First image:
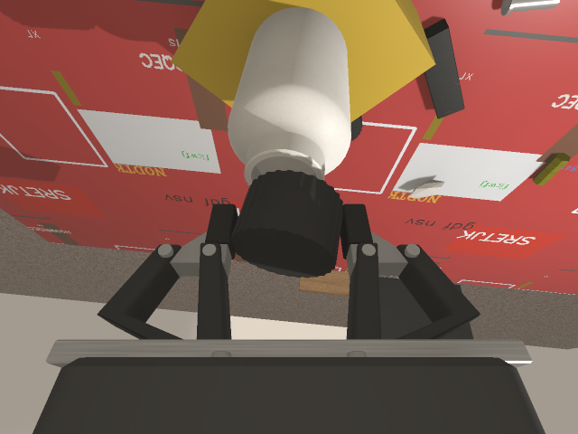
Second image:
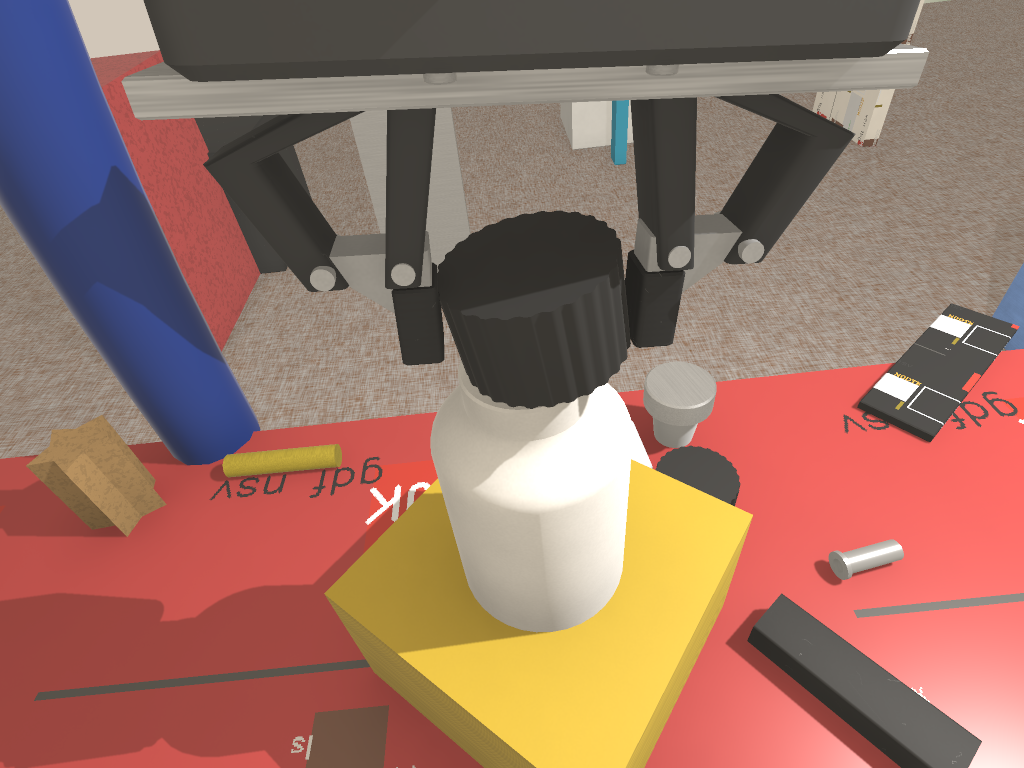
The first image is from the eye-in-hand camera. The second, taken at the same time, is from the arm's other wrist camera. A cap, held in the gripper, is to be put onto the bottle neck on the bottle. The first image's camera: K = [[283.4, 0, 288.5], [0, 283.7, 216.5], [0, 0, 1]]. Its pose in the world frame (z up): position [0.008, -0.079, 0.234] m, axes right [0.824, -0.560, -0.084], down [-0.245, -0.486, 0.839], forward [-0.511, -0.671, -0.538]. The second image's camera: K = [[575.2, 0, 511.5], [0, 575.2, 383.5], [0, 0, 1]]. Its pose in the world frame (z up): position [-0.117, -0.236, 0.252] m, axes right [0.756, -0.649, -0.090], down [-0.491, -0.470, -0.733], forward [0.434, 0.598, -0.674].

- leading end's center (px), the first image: (295, 202)
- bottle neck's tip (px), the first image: (284, 180)
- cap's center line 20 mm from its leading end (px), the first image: (284, 245)
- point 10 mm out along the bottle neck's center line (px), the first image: (281, 199)
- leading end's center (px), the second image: (545, 346)
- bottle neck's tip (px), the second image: (523, 364)
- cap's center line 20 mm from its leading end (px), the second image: (529, 276)
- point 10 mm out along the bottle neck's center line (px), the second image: (520, 332)
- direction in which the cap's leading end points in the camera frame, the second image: [0.21, 0.70, 0.68]
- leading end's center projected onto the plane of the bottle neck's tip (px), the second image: (547, 372)
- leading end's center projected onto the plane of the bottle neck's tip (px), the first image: (296, 187)
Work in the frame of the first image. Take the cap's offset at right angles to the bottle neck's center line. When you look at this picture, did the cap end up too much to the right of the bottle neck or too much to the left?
right
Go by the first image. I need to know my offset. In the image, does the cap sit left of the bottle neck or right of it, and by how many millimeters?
Right of it, 5.6 mm
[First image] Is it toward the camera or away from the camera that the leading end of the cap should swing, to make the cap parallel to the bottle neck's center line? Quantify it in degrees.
away, 1 degree
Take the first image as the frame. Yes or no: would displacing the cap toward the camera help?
Yes
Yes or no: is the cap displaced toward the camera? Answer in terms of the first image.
No
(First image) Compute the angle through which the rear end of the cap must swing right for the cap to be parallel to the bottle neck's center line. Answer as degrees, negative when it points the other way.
+7
